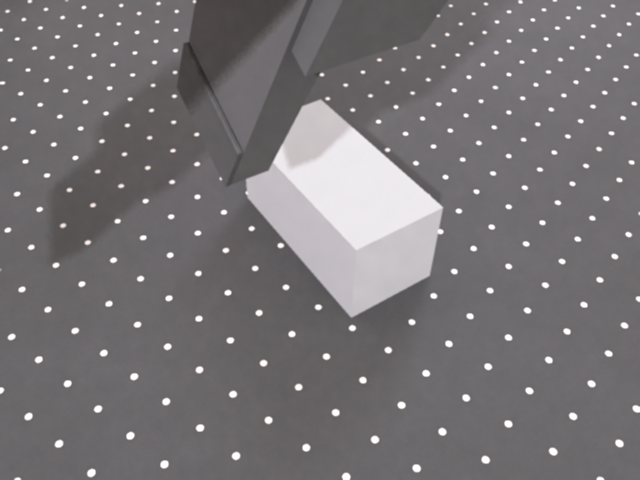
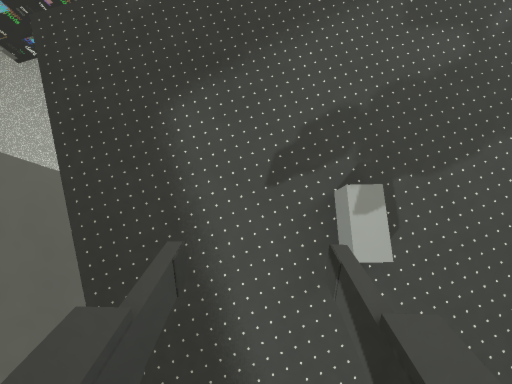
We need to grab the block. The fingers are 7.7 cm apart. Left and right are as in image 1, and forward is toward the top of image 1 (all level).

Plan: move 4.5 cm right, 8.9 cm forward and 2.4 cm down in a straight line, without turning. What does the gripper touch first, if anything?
Nothing
